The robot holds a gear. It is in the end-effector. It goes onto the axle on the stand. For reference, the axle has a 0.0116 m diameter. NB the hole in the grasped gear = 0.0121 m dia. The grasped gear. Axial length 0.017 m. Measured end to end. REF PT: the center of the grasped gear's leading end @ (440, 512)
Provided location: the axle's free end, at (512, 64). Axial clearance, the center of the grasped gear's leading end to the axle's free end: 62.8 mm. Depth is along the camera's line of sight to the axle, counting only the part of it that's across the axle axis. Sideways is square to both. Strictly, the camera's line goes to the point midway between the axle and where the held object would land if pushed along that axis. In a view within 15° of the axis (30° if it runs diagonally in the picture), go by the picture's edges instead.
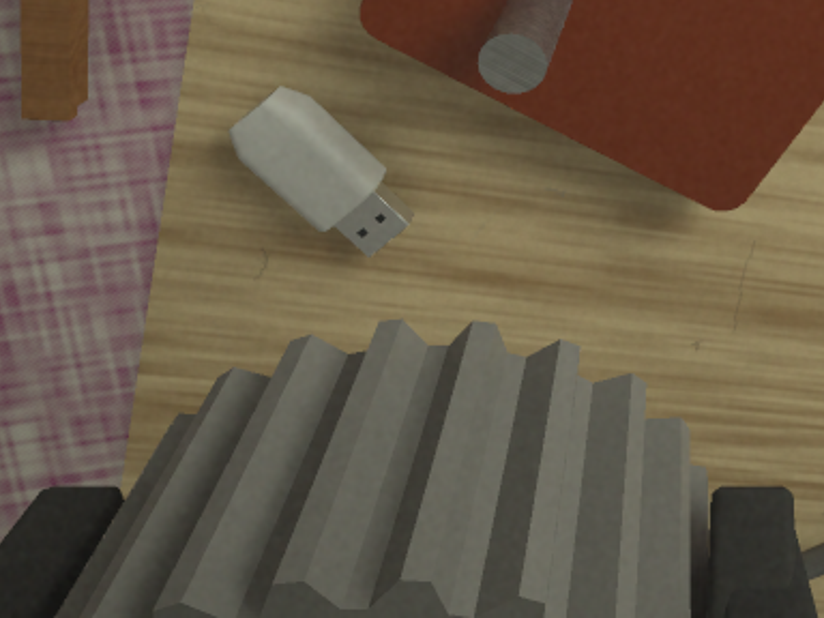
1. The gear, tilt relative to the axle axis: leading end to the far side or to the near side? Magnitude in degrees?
3° to the near side
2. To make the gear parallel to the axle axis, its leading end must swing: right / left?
Right
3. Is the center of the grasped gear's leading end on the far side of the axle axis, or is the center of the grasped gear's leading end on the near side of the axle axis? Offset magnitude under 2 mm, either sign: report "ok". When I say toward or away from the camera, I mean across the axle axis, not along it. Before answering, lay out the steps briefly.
Leading end at (440, 512), axle at (512, 64)
Gap along the axis ≈ 62.8 mm
Pushed straight on, it lands at (566, 101)
Its miss has a component of 19.6 px to the far side
Scale that way ≈ 5.1 px/mm
Offset = 19.6 / 5.1 = 3.8 mm
So: Far side
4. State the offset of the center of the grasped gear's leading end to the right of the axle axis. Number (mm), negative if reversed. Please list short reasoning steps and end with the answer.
Leading end at (440, 512), axle at (512, 64)
Gap along the axis ≈ 62.8 mm
Pushed straight on, it lands at (566, 101)
Its miss has a component of 63.5 px right
Scale that way ≈ 5.89 px/mm
Offset = 63.5 / 5.89 = 10.8 mm
So: 10.8
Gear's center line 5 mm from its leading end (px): (422, 580)
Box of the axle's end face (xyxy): [478, 33, 546, 93]
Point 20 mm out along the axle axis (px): (477, 141)
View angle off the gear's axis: 62°
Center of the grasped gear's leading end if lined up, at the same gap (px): (334, 456)
